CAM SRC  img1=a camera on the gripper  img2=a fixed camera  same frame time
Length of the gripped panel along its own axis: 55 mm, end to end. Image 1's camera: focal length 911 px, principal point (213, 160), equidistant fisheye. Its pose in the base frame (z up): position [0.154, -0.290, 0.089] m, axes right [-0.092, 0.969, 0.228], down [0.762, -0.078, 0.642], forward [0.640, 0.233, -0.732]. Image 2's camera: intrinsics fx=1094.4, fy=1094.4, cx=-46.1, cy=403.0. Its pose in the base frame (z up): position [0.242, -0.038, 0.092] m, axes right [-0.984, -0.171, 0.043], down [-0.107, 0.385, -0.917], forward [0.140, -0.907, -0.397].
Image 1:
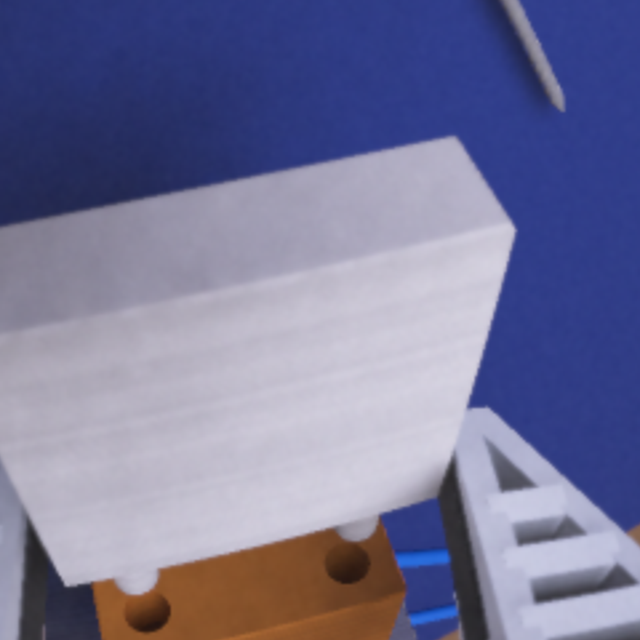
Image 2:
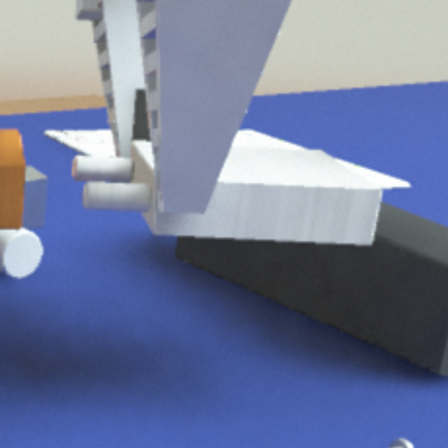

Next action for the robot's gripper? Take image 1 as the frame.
It's lined up and straight, so slide it straight in.

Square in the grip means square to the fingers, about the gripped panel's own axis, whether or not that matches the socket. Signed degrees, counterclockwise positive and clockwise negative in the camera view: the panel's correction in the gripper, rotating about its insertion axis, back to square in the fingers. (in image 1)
-11°

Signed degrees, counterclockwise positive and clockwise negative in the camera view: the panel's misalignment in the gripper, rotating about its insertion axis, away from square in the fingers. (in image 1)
11°
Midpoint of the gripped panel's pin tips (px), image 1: (246, 551)
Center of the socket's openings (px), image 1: (248, 588)
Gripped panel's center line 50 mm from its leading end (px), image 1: (230, 282)
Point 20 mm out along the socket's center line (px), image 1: (244, 525)
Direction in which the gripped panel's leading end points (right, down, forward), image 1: [0.05, 0.74, 0.67]
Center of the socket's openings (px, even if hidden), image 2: (20, 177)
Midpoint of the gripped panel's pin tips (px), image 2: (78, 181)
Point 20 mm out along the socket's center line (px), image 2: (116, 181)
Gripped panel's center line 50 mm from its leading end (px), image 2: (319, 192)
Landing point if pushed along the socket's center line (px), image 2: (20, 178)
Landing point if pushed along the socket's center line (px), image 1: (249, 586)
